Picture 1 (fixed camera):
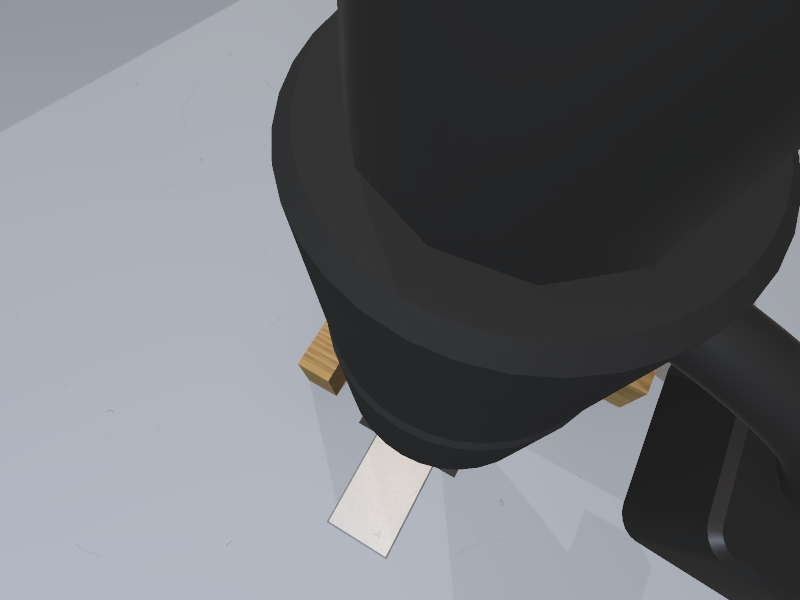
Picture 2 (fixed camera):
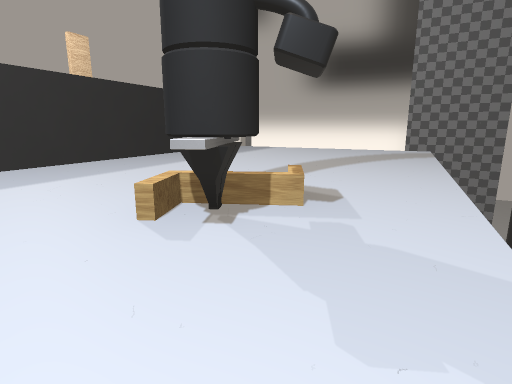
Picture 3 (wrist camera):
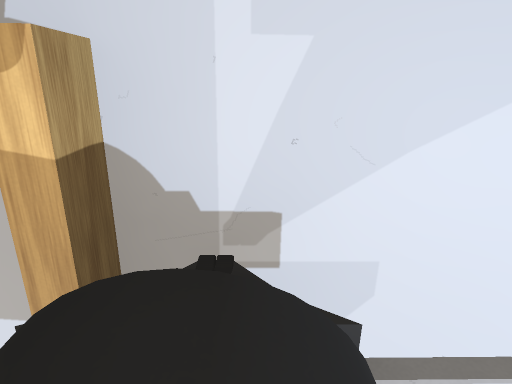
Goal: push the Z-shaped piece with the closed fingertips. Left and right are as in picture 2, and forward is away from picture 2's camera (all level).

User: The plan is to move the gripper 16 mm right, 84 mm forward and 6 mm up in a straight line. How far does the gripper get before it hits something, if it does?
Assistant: About 18 mm
